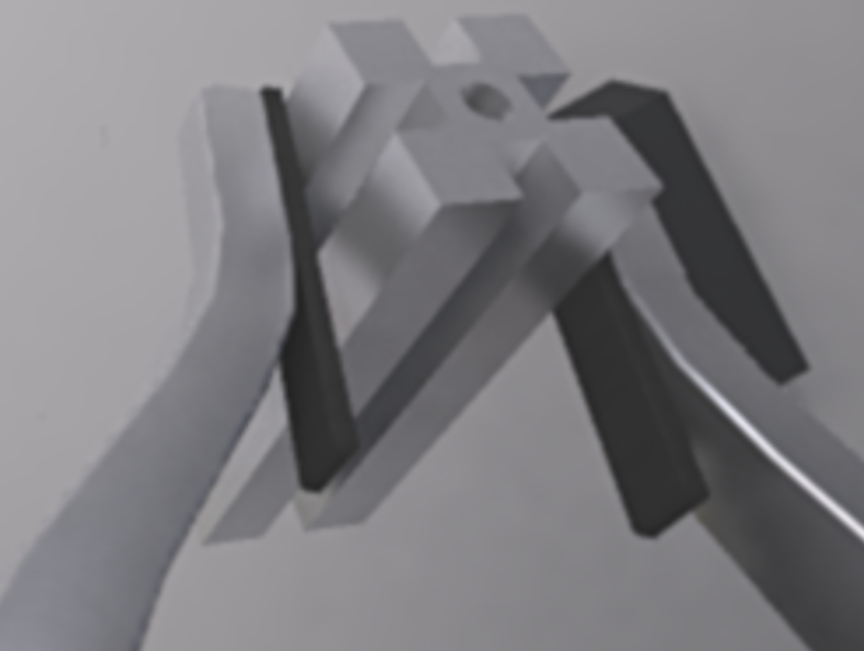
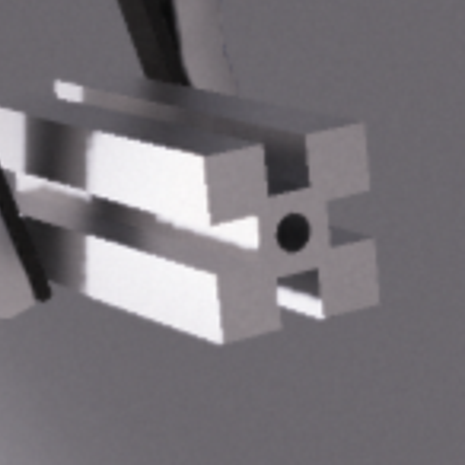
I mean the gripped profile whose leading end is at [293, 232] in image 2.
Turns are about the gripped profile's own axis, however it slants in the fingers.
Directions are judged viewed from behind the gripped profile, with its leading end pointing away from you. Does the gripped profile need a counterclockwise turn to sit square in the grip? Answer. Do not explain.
no
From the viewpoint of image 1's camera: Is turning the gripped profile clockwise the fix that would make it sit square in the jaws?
yes
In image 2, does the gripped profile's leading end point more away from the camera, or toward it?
toward
